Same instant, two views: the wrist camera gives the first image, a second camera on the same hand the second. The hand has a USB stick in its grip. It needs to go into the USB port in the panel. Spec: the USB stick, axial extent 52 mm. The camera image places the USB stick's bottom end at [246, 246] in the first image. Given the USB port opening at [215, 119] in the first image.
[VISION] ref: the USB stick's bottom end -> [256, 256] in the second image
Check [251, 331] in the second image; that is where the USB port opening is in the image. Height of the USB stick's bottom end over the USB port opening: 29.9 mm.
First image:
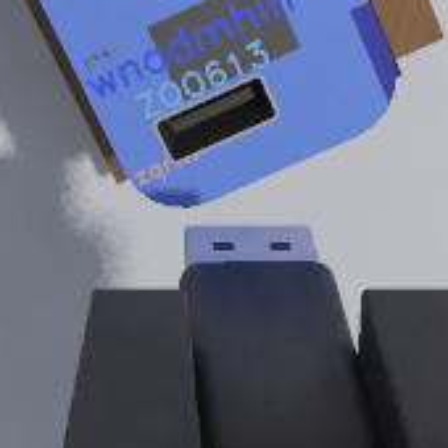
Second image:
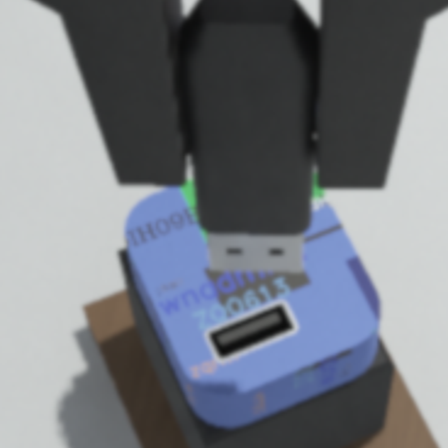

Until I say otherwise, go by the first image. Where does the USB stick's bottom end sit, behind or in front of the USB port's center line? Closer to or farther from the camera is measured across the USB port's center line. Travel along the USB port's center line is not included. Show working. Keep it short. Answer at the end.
The first image: leading end at [246, 246], USB port at [215, 119]
The second image: leading end at [256, 256], USB port at [251, 331]
Let g be the gap along the axis, d the offset away from the first image's camera, and s the offset to the right in the first image
s ≈ 0.9 mm
In the first image it looks 12.4 mm out along the axis: 0.31 g + 0.95 d - 0.01 s = 12.4
In the second image it looks 9.6 mm out along the axis: 0.41 g - 0.91 d + 0.09 s = 9.6
Solving: g = 30.3 mm, d = 3.2 mm
So: behind
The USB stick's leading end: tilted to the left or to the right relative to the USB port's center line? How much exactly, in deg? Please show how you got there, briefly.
Leading end at [246, 246]
30 mm back along its center line: [272, 384]
If it were straight, that would be at [271, 384]
The difference has a component of 1.6 px to the right
At about 12.36 px/mm, that's 1.6 / 12.36 = 0.1 mm
Its back end leans asin(0.1 / 30) = 0° that way
So: 0°
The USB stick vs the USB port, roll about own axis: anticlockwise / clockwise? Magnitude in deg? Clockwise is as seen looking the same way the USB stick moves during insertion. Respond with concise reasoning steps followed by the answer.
Across its leading end, its midline runs from [184, 246] to [309, 246]
Matched to the USB port, that would run from [189, 271] to [304, 221]
So it's rolled about 25° clockwise
So: clockwise, 25°
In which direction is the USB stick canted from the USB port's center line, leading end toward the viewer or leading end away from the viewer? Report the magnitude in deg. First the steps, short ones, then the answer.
Leading end at [246, 246]
30 mm back along its center line: [272, 384]
If it were straight, that would be at [271, 384]
The difference has a component of 0.4 px away from the viewer
At about 11.02 px/mm, that's 0.4 / 11.02 = 0.0 mm
Its back end leans asin(0.0 / 30) = 0° that way
So: 0°
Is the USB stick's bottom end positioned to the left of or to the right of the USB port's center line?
right
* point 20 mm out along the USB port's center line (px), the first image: [226, 181]
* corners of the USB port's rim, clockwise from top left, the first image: [155, 123], [259, 76], [277, 115], [173, 162]
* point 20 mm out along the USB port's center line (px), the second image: [247, 270]
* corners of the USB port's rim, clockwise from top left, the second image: [206, 333], [282, 302], [296, 329], [219, 361]
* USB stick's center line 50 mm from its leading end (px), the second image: [247, 20]
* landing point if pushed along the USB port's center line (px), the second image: [261, 349]
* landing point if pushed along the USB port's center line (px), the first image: [228, 145]
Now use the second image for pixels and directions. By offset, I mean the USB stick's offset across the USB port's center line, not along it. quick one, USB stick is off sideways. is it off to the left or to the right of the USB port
to the right
